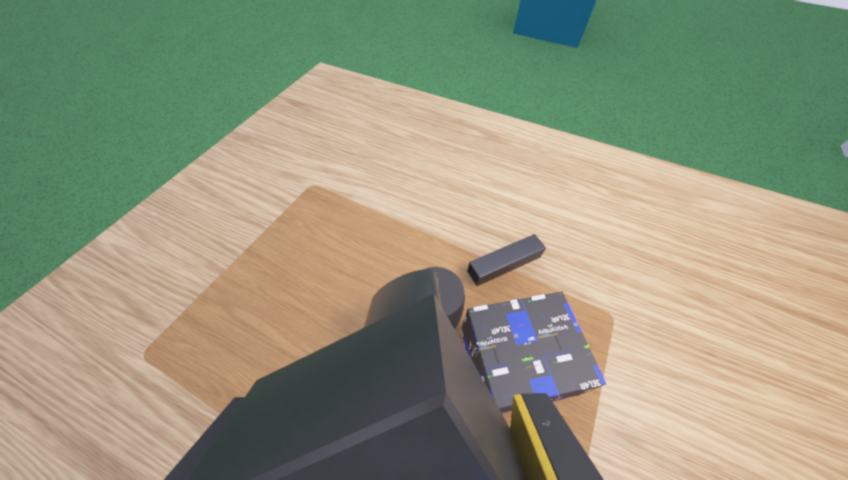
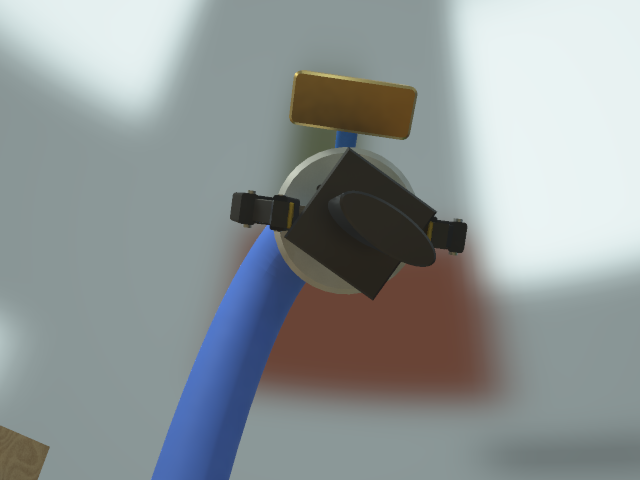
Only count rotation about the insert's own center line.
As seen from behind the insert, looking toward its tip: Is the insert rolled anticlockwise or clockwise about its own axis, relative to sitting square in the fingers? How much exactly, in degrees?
anticlockwise, 28°
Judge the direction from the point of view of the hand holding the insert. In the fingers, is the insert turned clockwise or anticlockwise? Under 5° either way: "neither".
anticlockwise
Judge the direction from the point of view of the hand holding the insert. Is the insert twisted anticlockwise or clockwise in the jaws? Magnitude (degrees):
anticlockwise, 28°
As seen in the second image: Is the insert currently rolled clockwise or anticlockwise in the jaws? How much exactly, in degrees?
clockwise, 28°
